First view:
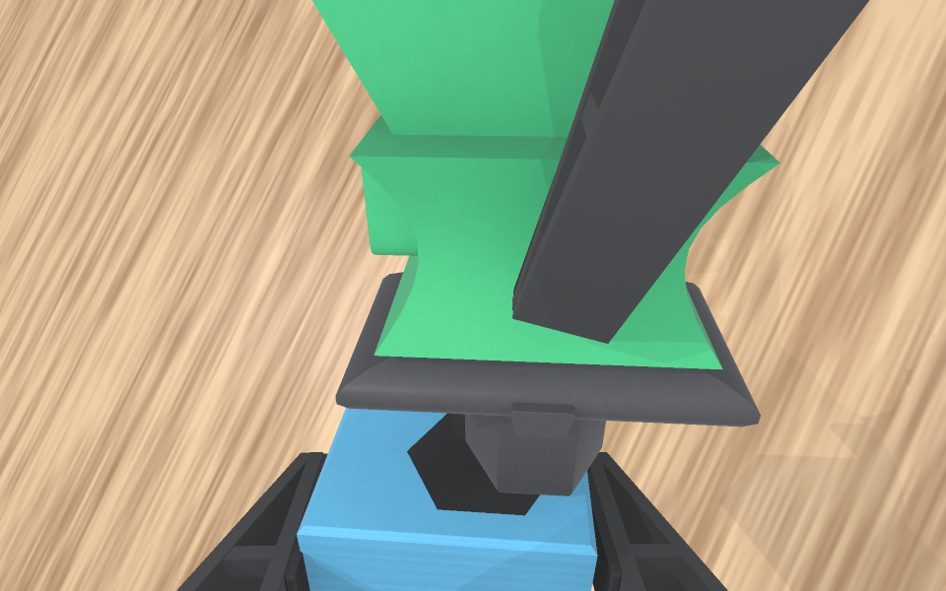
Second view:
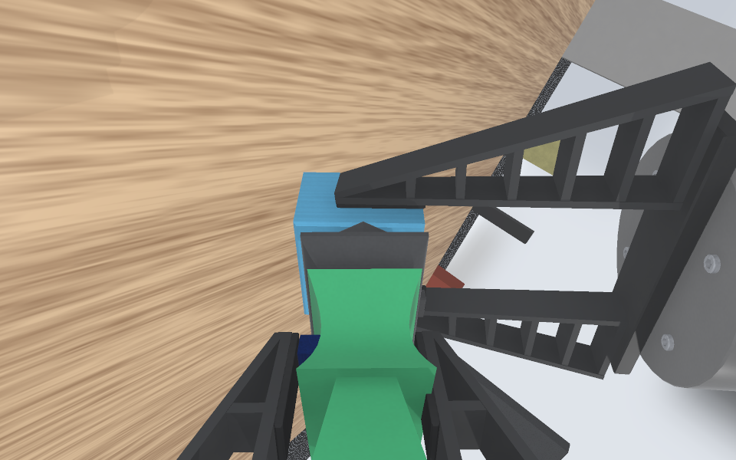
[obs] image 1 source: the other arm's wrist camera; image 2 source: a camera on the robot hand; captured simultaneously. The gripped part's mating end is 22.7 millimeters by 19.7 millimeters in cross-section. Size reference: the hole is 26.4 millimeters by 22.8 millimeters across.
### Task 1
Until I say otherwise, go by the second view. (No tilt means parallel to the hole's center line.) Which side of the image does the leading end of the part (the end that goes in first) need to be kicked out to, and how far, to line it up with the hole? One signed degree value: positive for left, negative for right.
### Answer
-2°
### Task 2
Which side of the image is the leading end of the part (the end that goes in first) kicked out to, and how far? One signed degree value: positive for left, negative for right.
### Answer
2°
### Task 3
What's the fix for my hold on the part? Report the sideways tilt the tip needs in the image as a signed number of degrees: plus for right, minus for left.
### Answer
2°
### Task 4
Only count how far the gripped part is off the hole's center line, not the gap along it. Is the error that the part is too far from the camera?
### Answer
No
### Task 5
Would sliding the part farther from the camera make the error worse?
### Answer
No
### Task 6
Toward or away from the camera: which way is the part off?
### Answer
Toward the camera
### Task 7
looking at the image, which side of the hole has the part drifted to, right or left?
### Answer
left
